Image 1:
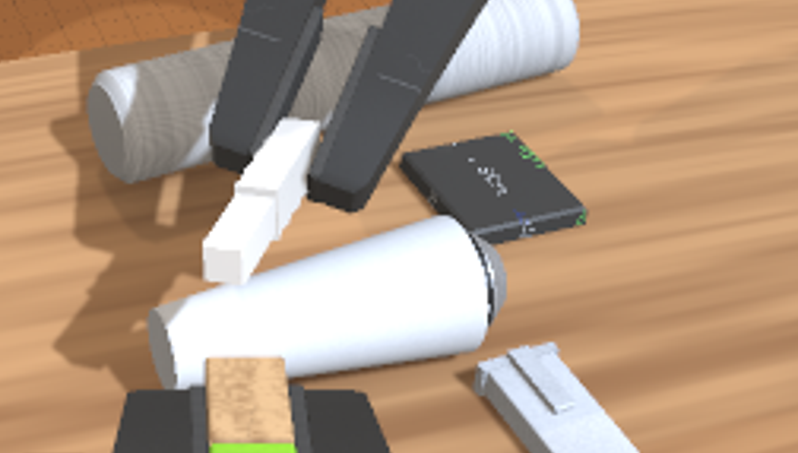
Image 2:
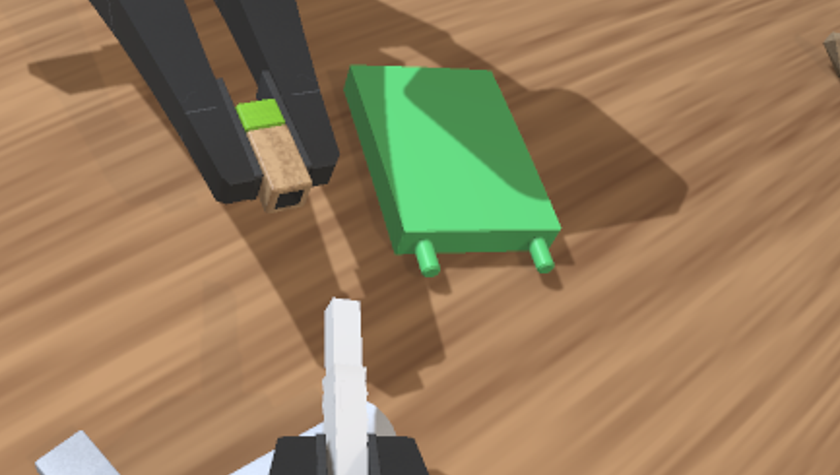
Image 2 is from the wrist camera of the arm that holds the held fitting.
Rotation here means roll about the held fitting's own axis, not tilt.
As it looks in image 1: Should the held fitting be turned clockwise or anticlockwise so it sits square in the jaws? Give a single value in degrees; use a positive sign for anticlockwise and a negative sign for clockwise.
-15

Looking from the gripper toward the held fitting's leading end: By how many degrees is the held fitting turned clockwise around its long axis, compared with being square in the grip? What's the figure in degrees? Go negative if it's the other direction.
15
